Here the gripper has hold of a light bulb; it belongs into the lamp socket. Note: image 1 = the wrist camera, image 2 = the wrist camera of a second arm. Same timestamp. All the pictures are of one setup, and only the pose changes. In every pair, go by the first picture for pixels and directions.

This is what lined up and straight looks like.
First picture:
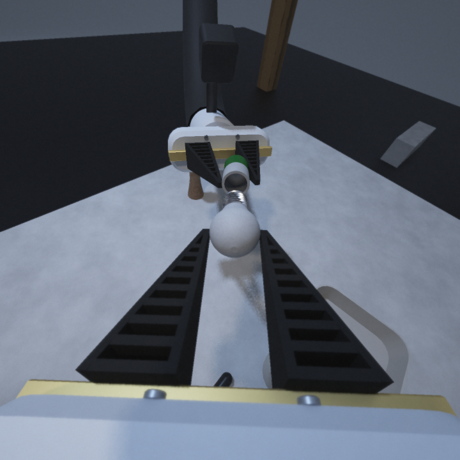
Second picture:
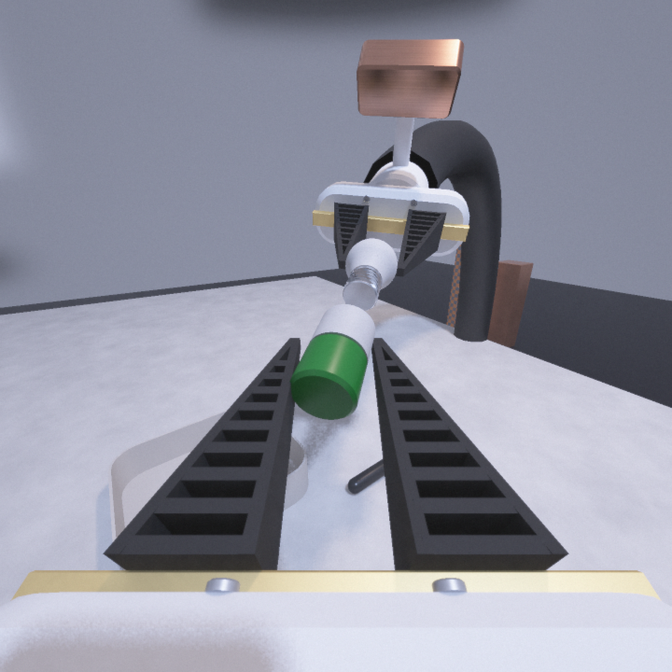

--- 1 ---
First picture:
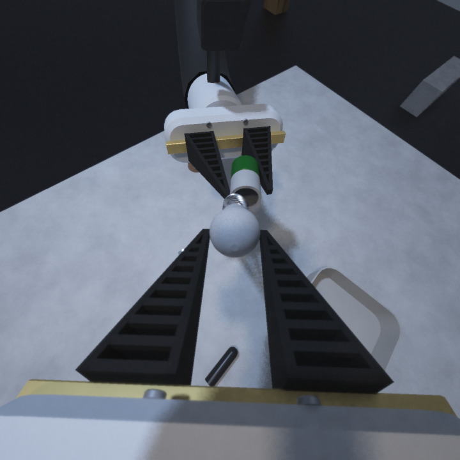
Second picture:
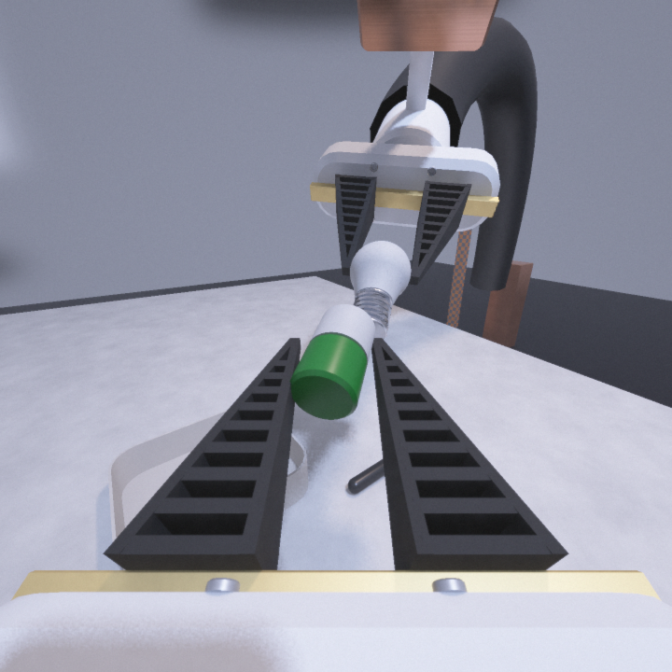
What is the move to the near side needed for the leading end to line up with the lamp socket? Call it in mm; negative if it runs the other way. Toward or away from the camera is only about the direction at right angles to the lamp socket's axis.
2.4

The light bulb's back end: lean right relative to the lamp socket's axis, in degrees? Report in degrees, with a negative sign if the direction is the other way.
1

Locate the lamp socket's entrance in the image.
[245, 198]

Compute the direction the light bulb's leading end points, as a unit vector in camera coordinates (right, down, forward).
[0.02, -0.56, 0.83]

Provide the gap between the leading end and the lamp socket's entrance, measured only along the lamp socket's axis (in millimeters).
3.2 mm

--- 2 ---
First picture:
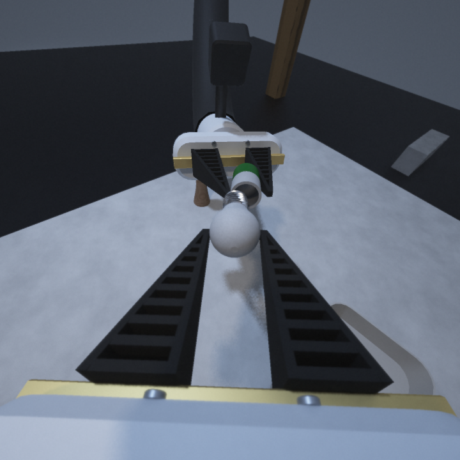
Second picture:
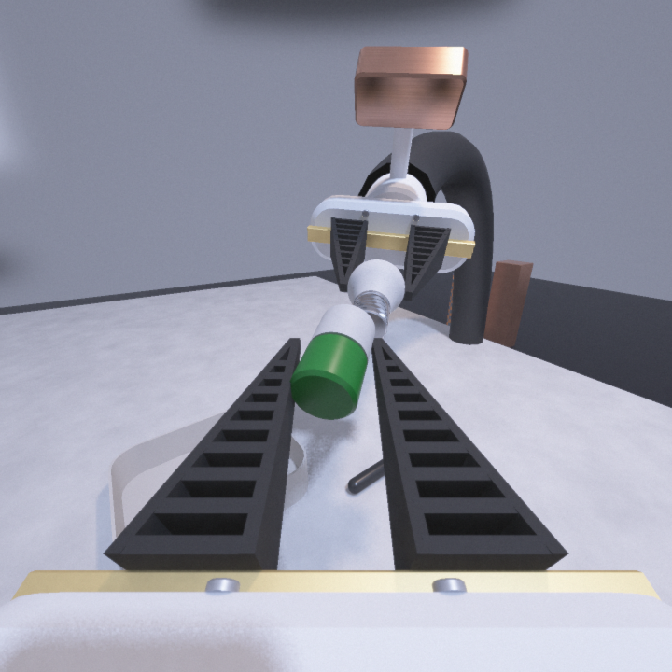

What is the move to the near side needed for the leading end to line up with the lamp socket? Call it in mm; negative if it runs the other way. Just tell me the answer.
1.6

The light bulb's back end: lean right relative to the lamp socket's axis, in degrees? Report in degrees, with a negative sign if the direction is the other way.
2

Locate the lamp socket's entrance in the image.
[245, 196]

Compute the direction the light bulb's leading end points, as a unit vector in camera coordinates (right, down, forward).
[0.03, -0.62, 0.78]

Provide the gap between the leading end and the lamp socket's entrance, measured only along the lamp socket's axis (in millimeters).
4.2 mm

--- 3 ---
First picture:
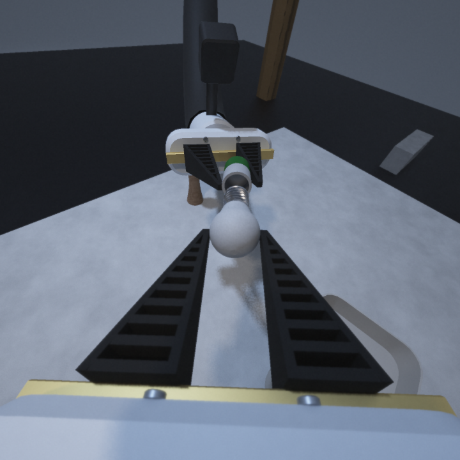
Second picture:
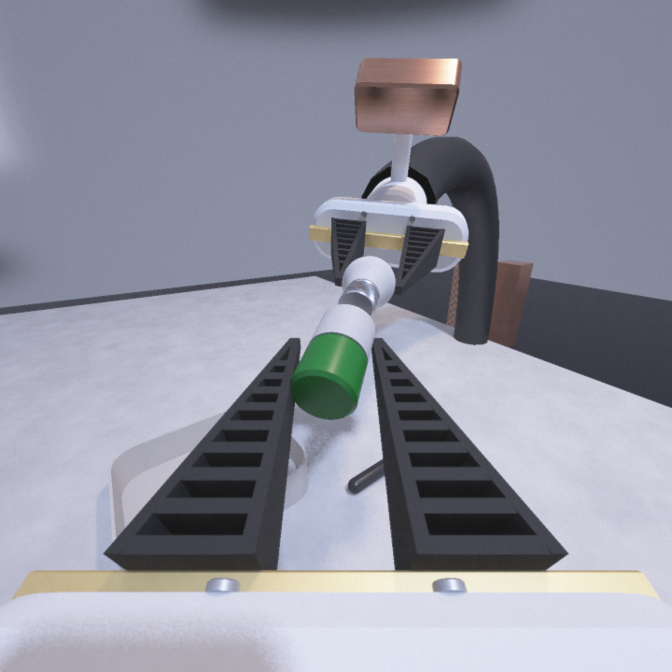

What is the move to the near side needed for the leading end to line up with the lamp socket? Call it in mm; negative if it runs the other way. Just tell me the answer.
0.0

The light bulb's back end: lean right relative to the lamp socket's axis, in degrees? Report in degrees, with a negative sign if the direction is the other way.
-1

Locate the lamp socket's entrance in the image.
[236, 186]

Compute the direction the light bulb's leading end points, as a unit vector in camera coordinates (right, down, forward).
[0.05, -0.71, 0.70]

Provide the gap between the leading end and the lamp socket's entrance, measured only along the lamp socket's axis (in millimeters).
14.9 mm

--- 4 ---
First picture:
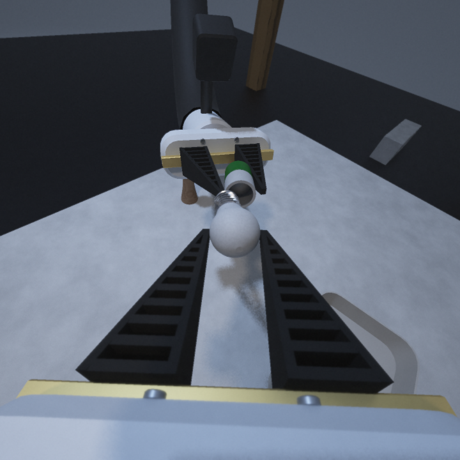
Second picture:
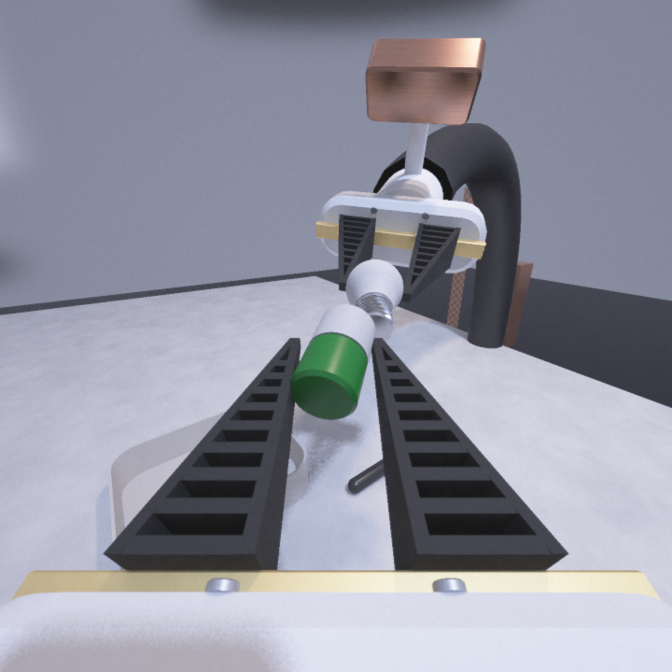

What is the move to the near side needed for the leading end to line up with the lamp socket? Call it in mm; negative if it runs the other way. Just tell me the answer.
1.4

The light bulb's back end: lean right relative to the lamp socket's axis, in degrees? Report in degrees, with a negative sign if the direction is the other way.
8

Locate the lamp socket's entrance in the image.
[240, 194]

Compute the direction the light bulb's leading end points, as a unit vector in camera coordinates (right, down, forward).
[-0.15, -0.62, 0.77]

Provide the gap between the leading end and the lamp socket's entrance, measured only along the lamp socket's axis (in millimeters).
3.9 mm
